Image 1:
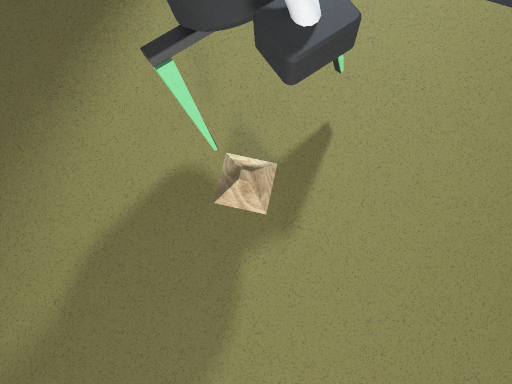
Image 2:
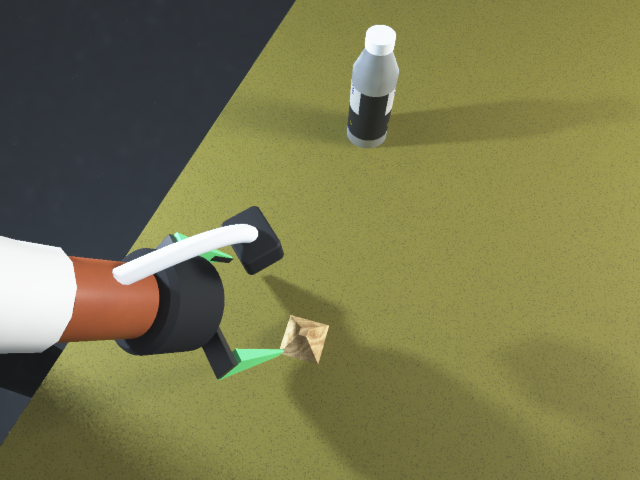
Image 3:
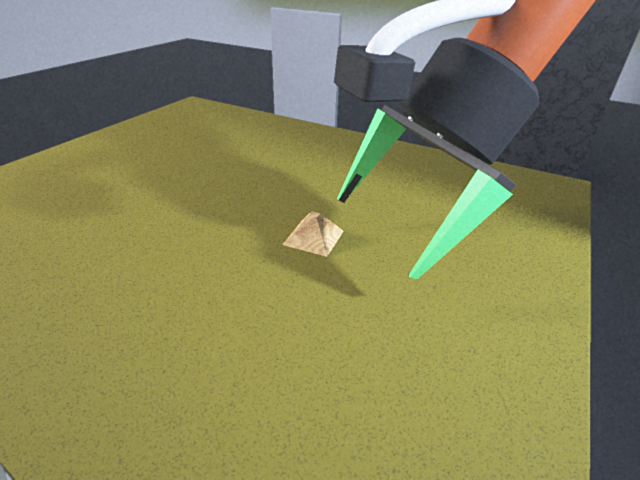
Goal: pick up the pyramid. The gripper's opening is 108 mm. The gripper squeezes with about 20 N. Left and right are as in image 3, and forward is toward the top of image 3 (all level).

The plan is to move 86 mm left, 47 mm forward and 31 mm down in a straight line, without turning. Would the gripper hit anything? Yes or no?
Yes
